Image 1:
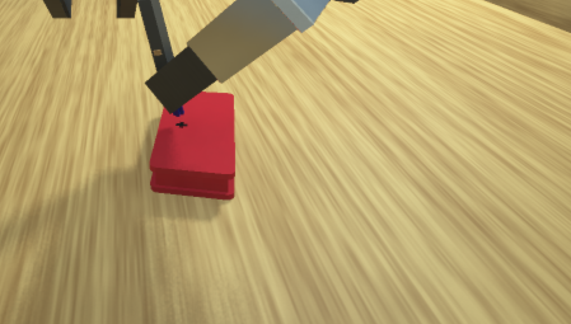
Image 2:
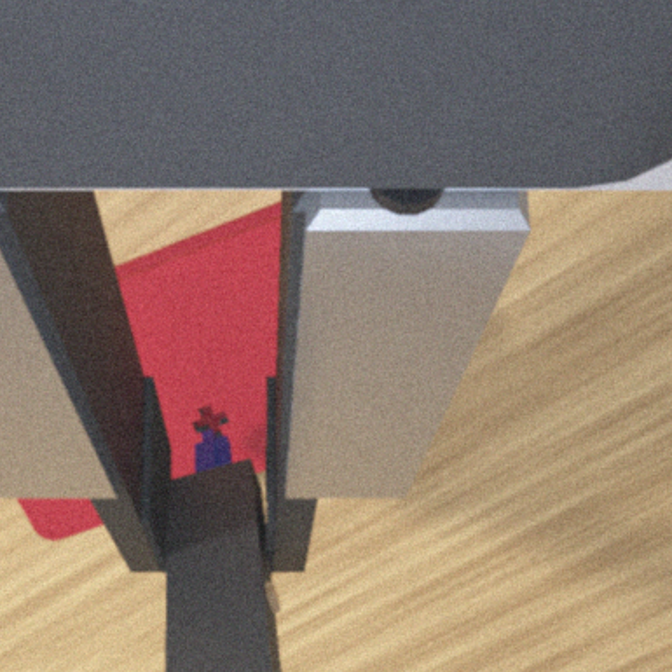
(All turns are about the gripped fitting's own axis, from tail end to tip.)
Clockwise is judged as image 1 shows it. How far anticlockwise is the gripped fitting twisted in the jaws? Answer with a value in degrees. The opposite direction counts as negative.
16

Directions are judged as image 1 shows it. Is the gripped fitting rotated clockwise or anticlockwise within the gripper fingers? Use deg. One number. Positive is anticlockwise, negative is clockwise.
16
